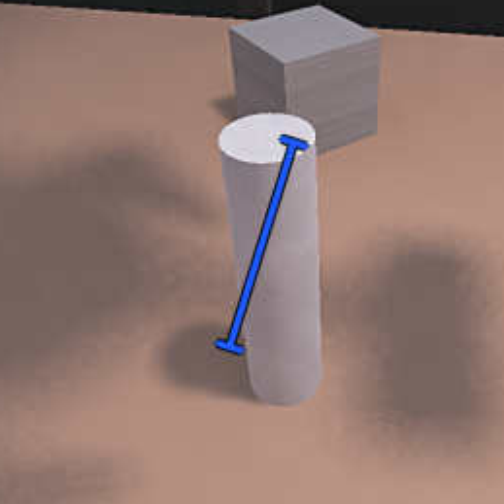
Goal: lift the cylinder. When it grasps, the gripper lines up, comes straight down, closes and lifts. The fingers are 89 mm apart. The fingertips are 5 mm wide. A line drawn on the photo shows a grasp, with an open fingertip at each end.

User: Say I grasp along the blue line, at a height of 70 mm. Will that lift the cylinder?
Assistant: Yes.
